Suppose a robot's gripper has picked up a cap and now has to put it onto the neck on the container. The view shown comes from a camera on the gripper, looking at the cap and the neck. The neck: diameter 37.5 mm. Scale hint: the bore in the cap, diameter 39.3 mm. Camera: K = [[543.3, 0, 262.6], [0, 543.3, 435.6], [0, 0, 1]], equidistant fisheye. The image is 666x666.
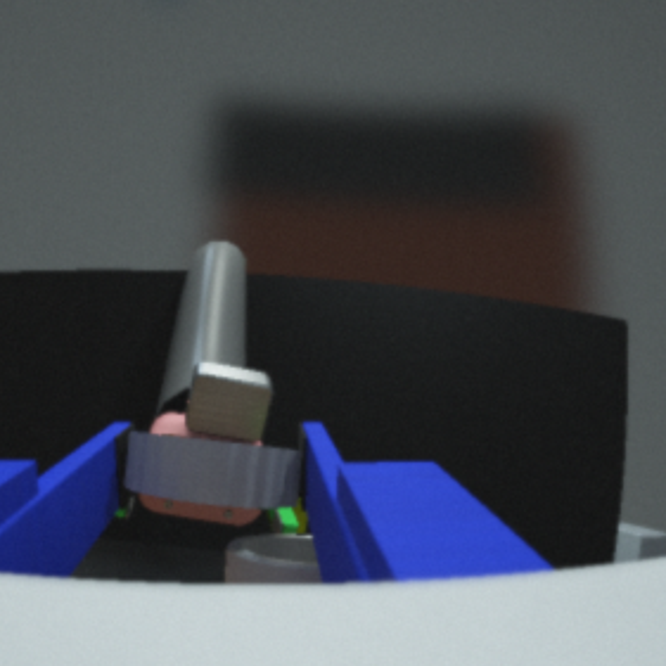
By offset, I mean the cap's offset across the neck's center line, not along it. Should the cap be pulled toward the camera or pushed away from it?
pulled
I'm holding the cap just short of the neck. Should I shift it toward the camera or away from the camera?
I should shift it toward the camera.
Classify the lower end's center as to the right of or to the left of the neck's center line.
left
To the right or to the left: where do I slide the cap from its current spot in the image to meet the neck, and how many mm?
To the right, 24.4 mm
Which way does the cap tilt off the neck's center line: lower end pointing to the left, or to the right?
left
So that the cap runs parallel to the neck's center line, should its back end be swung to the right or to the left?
left
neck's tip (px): x=305, y=548
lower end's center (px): x=210, y=495
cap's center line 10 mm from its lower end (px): x=215, y=456
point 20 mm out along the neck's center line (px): x=312, y=465
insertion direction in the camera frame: [-0.07, 1.00, 0.00]
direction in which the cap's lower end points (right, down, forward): [-0.11, 0.99, -0.03]
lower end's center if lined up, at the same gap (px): x=308, y=507
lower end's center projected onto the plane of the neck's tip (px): x=208, y=533
